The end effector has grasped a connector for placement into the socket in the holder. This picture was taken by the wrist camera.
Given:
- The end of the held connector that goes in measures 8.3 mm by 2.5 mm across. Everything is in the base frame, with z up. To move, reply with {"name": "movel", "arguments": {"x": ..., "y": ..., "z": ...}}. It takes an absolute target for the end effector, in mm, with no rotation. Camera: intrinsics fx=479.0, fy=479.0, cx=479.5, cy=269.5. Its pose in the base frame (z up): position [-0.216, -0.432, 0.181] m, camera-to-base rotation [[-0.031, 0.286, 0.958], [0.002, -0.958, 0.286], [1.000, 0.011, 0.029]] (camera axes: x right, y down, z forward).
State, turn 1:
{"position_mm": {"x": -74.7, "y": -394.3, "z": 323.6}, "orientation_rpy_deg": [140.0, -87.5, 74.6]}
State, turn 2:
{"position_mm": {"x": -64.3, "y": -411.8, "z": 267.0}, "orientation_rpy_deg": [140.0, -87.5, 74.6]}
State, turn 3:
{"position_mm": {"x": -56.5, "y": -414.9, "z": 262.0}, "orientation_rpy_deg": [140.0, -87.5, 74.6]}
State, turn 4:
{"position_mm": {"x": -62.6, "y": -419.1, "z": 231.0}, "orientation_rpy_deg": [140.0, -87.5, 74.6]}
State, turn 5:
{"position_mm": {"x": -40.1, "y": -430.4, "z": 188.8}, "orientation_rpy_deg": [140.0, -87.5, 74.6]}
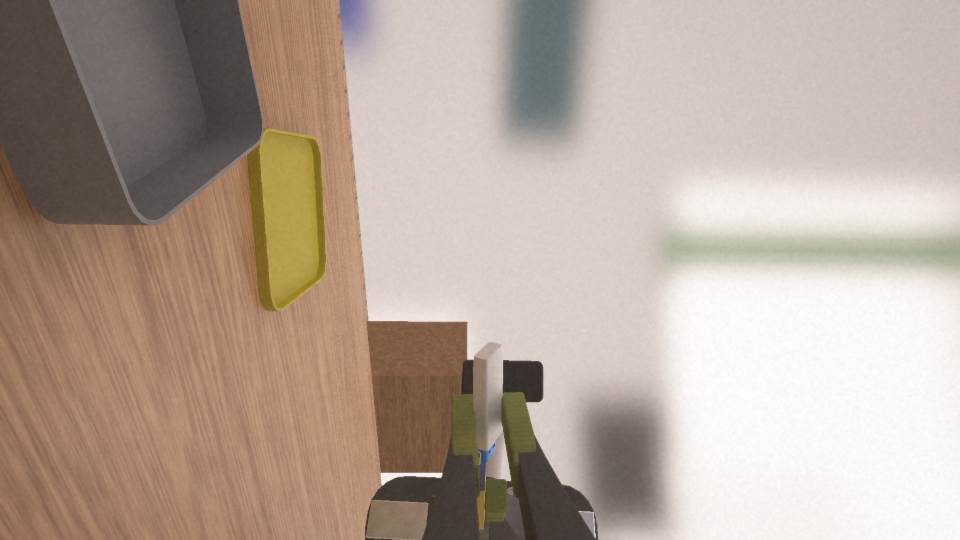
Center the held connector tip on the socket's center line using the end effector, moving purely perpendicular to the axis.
{"name": "movel", "arguments": {"x": -35.5, "y": -427.8, "z": 184.3}}
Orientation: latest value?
[140.0, -87.5, 74.6]
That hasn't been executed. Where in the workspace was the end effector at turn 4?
{"x": -62.6, "y": -419.1, "z": 231.0}
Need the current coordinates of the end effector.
{"x": -40.1, "y": -430.4, "z": 188.8}
